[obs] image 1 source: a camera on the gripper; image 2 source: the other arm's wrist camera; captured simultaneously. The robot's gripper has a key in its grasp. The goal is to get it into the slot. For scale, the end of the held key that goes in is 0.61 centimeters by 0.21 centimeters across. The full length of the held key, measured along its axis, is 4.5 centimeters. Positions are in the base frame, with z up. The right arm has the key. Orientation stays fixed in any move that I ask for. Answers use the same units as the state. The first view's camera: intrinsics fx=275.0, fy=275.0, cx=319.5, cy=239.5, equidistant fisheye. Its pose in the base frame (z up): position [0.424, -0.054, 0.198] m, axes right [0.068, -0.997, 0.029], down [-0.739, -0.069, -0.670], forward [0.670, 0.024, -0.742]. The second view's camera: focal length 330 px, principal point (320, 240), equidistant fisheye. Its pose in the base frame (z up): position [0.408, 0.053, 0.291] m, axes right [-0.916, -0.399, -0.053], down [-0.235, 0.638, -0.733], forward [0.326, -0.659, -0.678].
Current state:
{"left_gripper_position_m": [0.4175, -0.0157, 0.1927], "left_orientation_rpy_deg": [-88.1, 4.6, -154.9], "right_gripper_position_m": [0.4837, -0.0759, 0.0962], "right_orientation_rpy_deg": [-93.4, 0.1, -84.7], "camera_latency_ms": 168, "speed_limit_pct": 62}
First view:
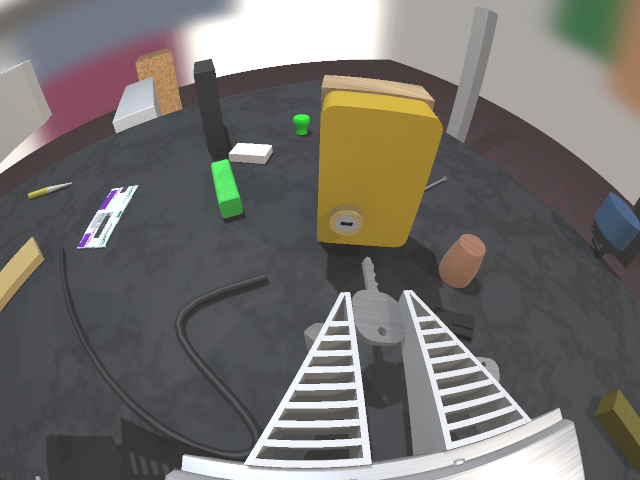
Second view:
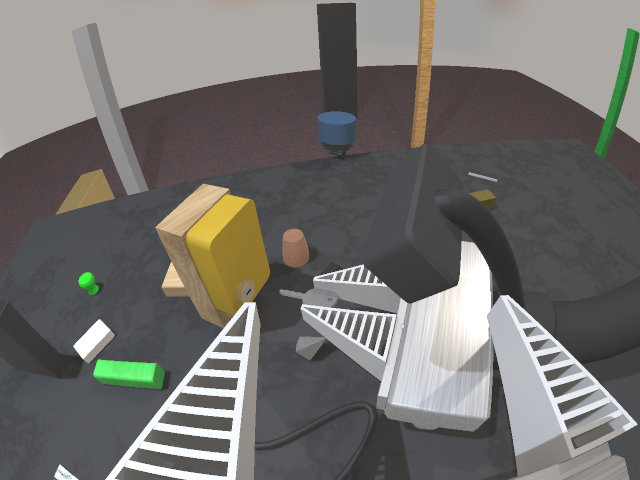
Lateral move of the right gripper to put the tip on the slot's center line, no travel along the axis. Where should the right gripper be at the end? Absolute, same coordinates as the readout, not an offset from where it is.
[0.4837, -0.0658, 0.0963]
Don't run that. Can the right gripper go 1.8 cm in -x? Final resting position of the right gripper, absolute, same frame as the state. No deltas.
[0.4657, -0.0759, 0.0962]
